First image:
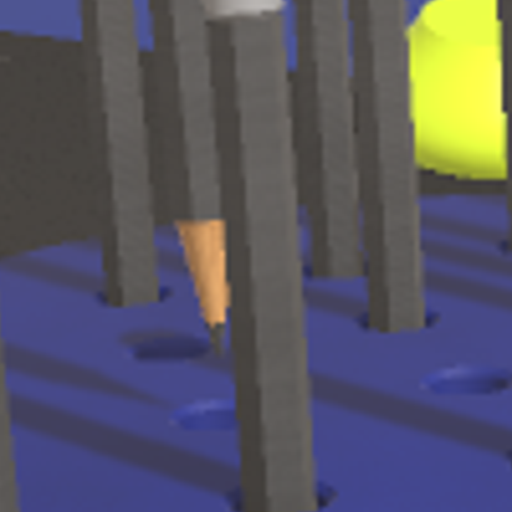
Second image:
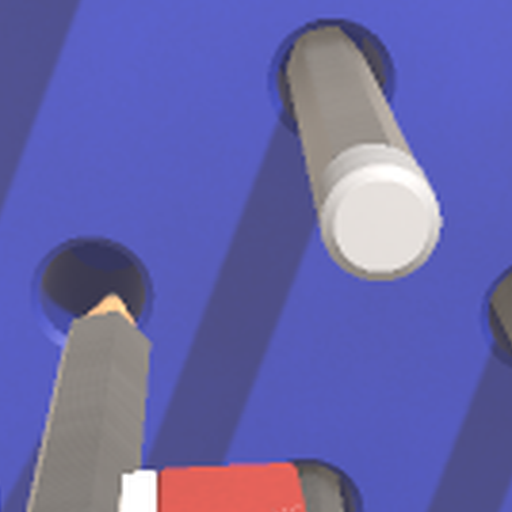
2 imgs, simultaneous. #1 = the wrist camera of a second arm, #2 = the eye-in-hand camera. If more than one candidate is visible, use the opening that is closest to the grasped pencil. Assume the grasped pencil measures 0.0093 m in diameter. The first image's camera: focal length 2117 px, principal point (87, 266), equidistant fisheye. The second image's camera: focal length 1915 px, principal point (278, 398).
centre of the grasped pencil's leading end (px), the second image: (113, 296)
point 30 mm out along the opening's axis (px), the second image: (72, 374)
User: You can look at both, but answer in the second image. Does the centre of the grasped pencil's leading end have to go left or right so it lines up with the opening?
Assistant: left
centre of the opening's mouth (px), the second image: (91, 296)
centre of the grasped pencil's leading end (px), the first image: (218, 355)
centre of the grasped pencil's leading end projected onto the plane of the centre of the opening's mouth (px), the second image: (118, 274)
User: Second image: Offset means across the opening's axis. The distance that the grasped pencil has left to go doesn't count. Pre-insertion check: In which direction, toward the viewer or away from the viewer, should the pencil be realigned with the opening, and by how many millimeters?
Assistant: Away from the viewer, 3.3 mm
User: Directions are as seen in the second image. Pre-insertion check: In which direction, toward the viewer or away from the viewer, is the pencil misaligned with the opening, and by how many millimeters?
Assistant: Toward the viewer, 3.3 mm
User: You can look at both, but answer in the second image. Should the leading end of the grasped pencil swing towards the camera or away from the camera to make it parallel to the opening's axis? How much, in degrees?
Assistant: 1 degree away
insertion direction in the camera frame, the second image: [-0.03, -0.32, 0.95]
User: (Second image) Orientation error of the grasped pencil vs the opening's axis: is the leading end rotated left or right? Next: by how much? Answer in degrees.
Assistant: 1 degree left
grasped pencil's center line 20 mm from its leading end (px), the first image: (204, 214)
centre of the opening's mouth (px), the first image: (219, 414)
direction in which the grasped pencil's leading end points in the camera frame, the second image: [-0.04, -0.33, 0.94]
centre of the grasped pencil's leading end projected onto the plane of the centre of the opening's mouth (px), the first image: (223, 422)
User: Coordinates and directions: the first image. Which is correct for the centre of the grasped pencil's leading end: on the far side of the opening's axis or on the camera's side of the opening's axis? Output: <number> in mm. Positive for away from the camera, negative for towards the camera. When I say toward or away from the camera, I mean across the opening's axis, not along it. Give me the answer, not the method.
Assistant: -4.0
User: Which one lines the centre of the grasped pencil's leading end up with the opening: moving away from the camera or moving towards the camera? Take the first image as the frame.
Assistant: away
